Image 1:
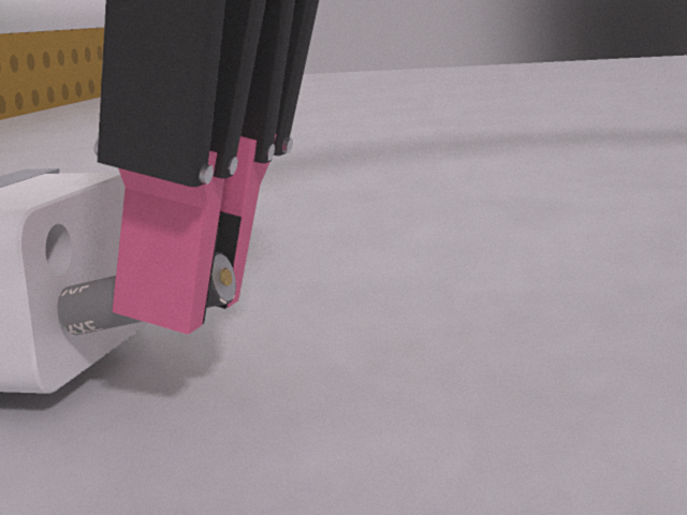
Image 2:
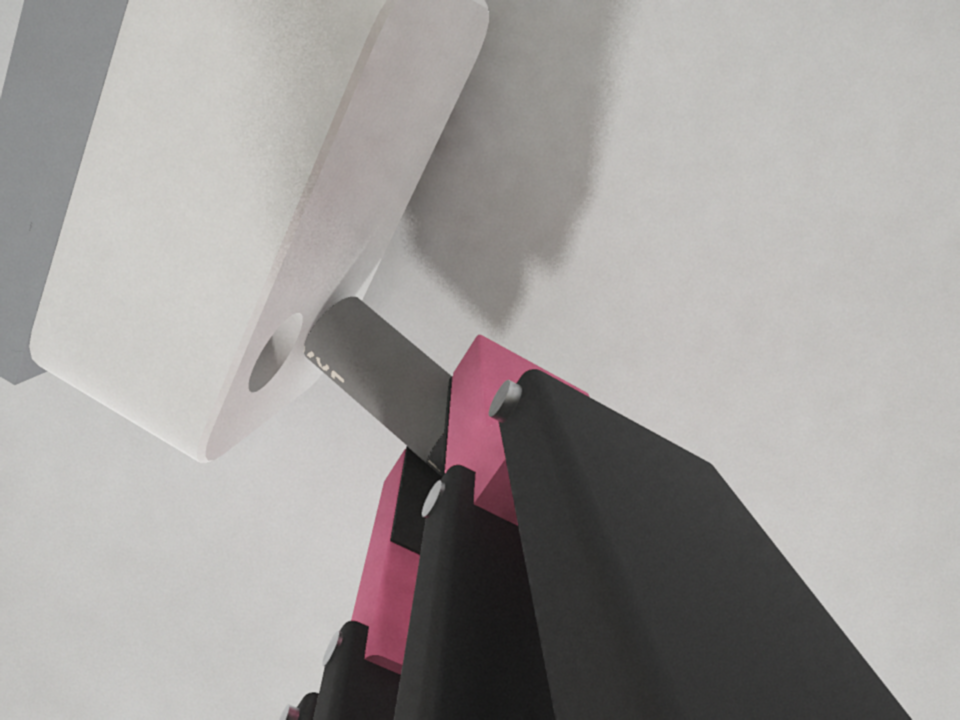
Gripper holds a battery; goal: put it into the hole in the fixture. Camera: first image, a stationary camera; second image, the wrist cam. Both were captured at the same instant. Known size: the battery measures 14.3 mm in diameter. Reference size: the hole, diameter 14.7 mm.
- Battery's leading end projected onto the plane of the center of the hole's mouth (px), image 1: [67, 310]
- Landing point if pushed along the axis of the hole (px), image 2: [323, 322]
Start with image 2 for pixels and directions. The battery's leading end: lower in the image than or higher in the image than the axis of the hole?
Higher
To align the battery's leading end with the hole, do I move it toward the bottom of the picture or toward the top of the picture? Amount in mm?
Down, 9 mm
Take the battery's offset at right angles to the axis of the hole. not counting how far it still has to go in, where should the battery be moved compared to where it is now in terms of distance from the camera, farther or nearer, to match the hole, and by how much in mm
nearer, 16 mm
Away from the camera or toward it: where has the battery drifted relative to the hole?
Away from it
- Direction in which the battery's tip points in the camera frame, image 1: [-0.91, 0.20, 0.36]
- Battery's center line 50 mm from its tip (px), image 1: [224, 277]
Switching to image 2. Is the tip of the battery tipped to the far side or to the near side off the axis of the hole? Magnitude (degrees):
Far side, 10°
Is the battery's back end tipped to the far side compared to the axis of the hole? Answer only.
No
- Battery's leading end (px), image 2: [331, 326]
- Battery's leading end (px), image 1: [72, 310]
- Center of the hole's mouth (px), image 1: [58, 249]
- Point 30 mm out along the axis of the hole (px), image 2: [437, 448]
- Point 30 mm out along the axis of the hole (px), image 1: [157, 249]
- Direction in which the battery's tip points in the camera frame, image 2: [-0.75, -0.62, 0.22]
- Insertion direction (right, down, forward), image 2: [-0.86, -0.51, 0.04]
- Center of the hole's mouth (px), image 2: [276, 352]
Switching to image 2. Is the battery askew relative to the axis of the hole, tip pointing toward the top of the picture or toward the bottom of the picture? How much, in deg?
Up, 10°
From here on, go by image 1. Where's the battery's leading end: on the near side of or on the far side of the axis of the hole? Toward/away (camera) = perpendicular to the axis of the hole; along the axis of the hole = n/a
Far side
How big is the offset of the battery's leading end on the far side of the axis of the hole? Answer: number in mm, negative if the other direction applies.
+5
